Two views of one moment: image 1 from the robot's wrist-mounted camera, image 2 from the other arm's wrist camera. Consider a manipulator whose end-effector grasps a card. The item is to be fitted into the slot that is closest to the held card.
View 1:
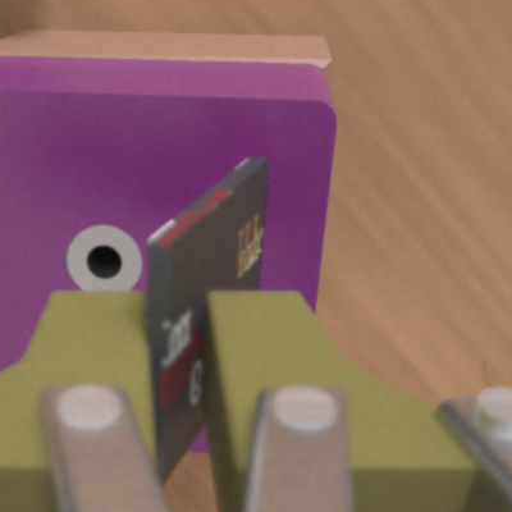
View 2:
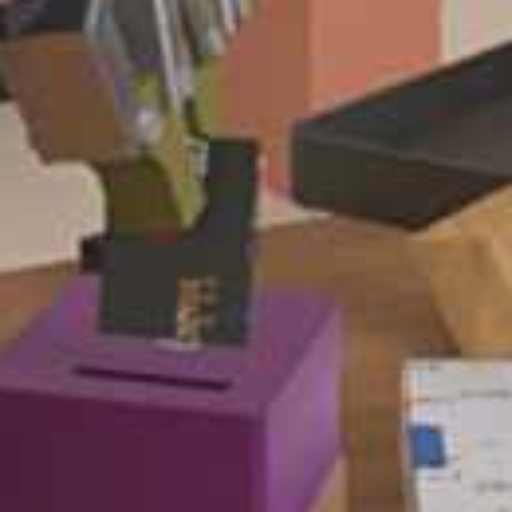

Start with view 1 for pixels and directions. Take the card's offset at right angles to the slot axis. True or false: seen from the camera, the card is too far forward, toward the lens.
True
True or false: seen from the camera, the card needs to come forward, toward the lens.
False
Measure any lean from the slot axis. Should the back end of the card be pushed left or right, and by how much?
Right, 13.6°
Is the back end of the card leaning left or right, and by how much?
Left, 13.6°
